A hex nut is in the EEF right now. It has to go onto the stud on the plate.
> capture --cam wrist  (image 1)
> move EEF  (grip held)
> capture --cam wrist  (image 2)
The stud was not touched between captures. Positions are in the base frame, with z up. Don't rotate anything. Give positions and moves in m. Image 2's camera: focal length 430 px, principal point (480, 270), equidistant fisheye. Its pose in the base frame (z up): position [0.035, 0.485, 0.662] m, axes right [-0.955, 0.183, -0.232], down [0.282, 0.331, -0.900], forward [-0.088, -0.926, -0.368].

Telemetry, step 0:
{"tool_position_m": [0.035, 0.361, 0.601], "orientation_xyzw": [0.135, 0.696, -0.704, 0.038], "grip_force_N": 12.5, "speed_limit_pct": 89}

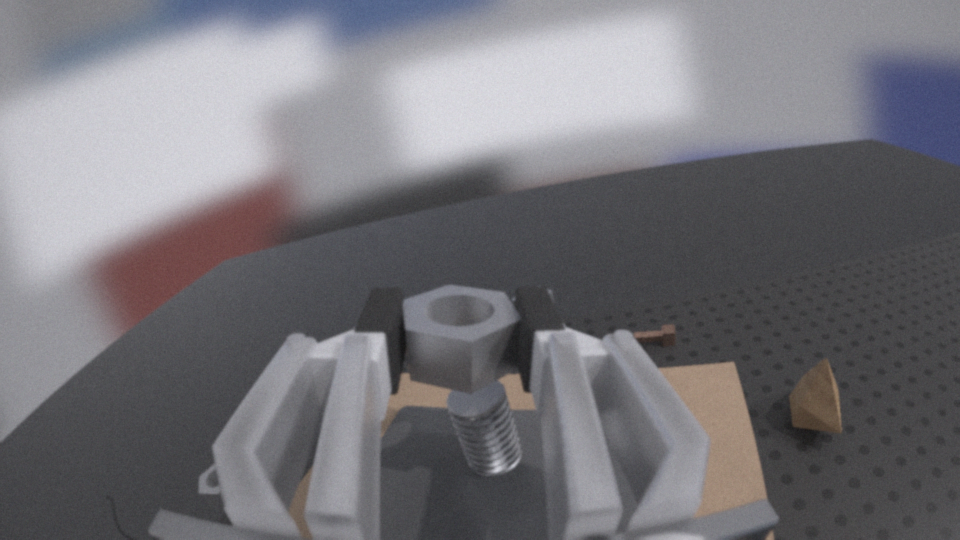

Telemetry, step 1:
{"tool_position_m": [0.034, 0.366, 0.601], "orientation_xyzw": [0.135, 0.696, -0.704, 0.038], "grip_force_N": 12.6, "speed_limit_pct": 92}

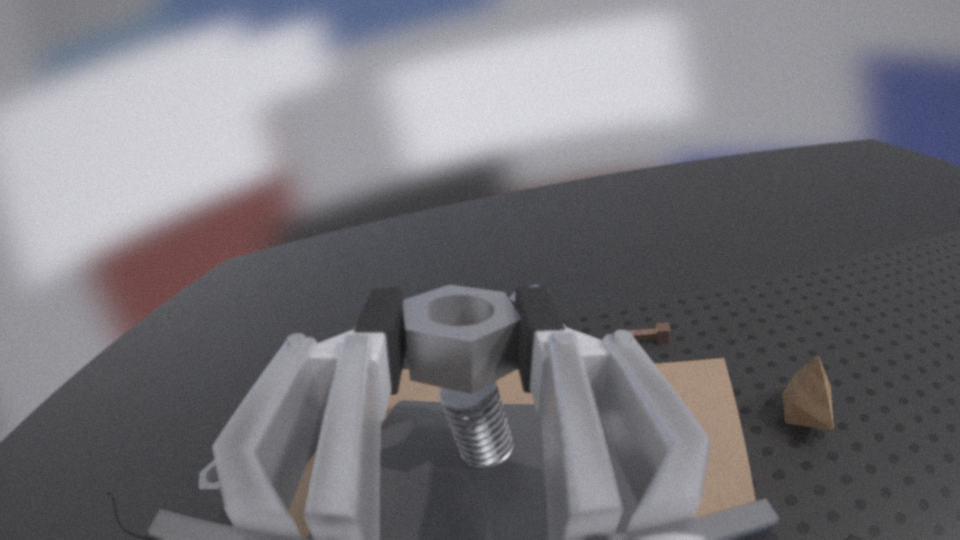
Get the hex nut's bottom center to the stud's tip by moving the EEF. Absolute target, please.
[0.035, 0.365, 0.589]
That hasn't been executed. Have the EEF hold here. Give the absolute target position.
[0.034, 0.366, 0.601]
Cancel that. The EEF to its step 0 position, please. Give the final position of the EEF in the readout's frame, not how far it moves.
[0.035, 0.361, 0.601]
